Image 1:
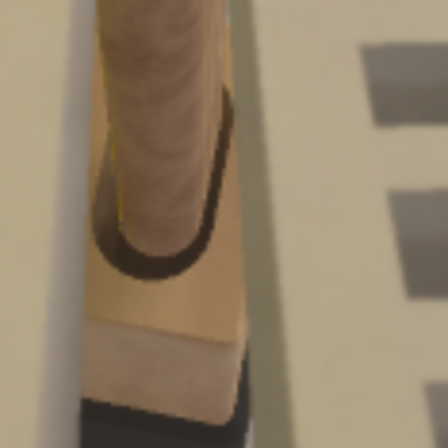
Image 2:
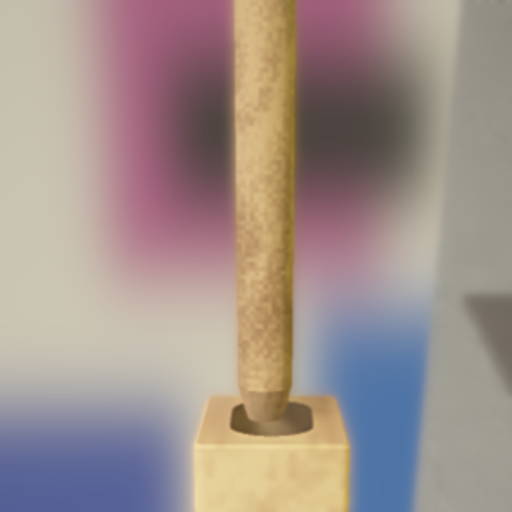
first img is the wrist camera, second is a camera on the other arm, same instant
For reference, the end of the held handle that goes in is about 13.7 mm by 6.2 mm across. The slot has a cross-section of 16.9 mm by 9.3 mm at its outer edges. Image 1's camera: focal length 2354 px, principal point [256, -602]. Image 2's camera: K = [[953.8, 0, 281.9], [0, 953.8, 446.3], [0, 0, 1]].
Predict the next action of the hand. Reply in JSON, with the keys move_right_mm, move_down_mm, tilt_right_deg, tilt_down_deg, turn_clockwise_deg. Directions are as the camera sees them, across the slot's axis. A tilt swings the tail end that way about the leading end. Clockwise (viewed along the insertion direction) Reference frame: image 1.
{"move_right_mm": -0.6, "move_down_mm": -0.7, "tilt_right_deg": 0, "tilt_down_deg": 0, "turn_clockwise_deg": 0}
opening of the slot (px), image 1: [163, 166]
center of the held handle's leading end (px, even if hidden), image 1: [171, 174]
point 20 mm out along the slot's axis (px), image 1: [161, 93]
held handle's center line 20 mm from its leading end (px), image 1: [169, 102]
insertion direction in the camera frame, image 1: [-0.03, 0.53, 0.85]
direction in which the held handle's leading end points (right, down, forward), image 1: [-0.02, 0.53, 0.85]
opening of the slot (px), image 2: [271, 417]
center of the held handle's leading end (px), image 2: [265, 412]
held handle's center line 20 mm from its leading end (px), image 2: [265, 232]
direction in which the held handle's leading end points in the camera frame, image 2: [0.00, 0.96, 0.27]
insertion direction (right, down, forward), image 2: [0.00, 0.96, 0.27]
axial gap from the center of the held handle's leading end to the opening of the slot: 0.3 mm
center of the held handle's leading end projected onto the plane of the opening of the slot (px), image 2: [265, 415]
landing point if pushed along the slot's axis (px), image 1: [171, 176]

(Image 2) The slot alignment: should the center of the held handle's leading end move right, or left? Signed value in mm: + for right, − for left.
0.7

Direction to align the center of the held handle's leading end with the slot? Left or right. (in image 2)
right
